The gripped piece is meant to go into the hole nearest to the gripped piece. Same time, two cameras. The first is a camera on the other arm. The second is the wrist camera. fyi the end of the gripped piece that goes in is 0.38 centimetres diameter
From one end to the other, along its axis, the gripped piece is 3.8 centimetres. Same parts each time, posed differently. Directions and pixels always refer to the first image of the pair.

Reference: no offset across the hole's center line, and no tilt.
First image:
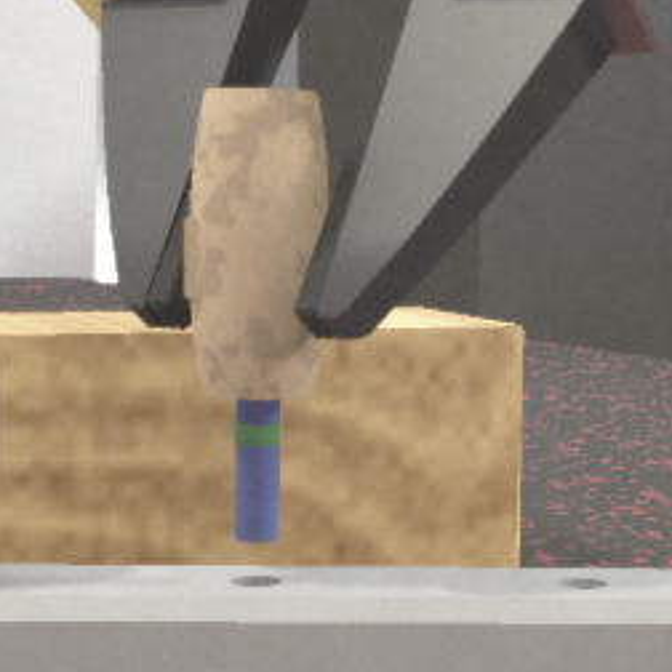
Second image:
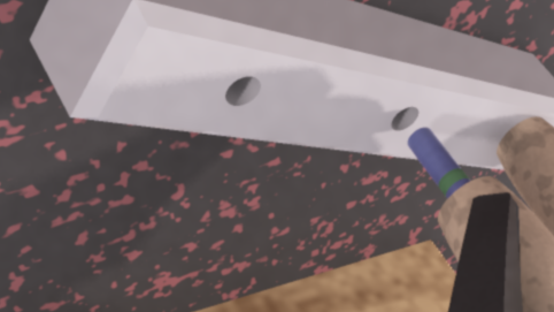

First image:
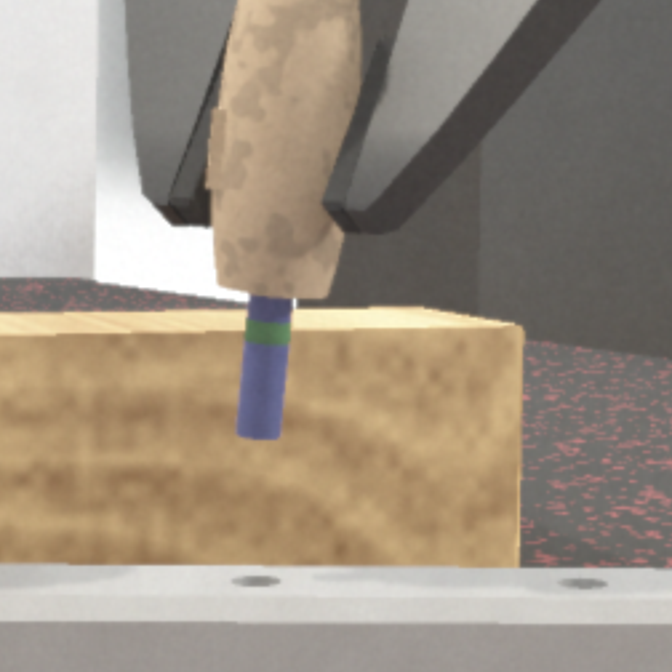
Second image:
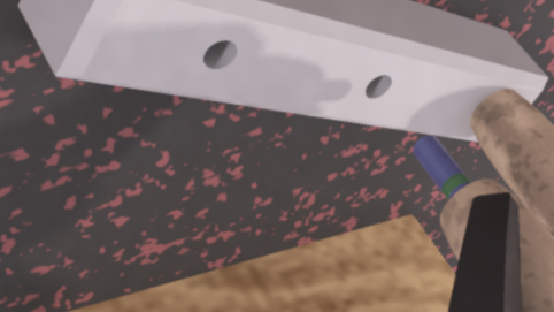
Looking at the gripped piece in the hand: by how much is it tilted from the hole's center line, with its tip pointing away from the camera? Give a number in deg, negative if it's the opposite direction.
+3
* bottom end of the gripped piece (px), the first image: x=257, y=435
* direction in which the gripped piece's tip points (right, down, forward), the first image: [-0.11, 0.99, 0.11]

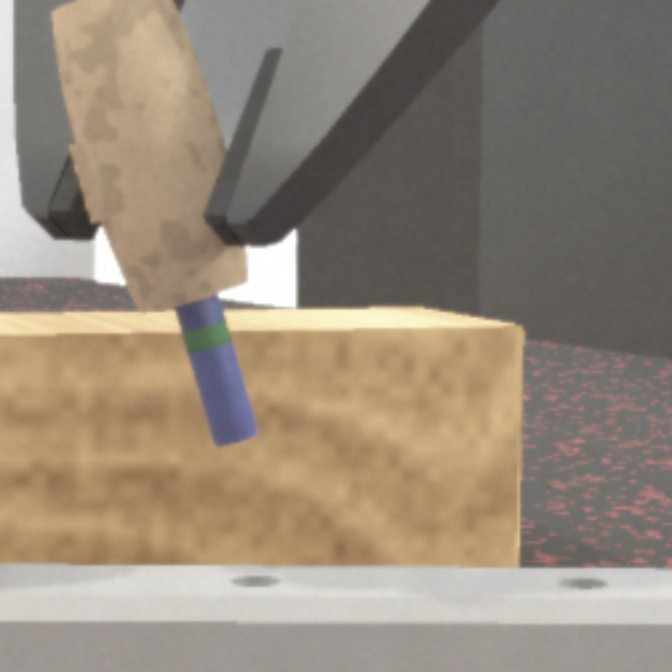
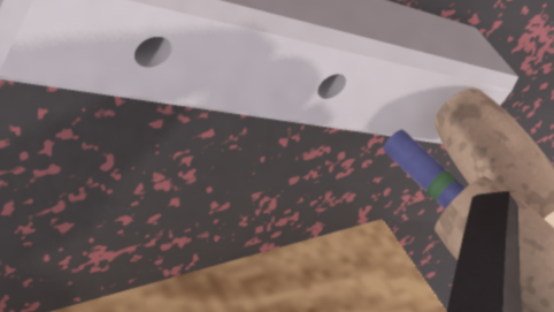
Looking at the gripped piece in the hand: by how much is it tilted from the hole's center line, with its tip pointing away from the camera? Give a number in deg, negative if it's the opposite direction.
+1
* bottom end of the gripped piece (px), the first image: x=236, y=439
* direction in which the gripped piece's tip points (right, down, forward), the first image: [0.26, 0.96, 0.11]
